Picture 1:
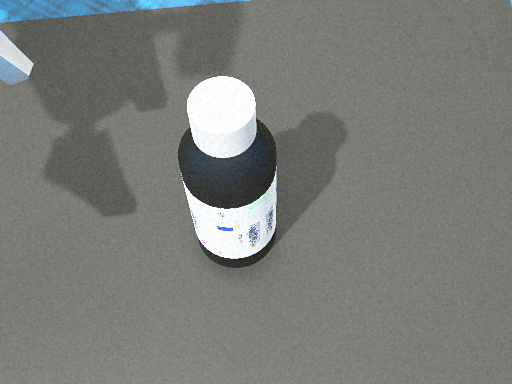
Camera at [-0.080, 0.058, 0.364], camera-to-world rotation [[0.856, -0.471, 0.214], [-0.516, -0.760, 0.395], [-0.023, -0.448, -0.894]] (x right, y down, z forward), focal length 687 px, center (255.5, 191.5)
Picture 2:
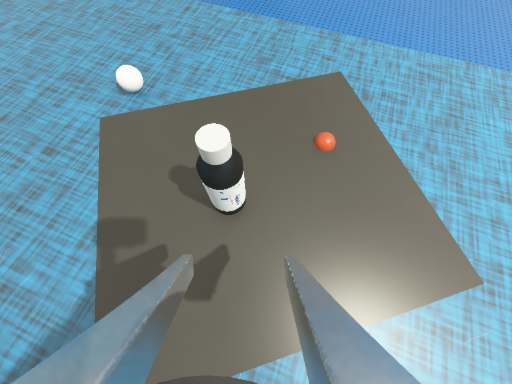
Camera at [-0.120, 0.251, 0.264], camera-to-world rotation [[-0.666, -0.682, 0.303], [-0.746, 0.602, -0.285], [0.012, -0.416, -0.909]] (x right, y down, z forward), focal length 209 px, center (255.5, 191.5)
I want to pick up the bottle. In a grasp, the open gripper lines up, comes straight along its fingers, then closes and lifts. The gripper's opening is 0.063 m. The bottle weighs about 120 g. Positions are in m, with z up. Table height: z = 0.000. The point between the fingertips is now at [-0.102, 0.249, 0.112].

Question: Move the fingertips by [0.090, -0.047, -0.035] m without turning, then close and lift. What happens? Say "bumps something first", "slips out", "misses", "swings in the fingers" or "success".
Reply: success

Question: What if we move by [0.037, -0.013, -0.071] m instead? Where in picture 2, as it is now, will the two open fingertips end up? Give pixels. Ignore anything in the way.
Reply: [200, 235] and [259, 235]

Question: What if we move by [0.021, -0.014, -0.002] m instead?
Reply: [193, 229] and [277, 229]
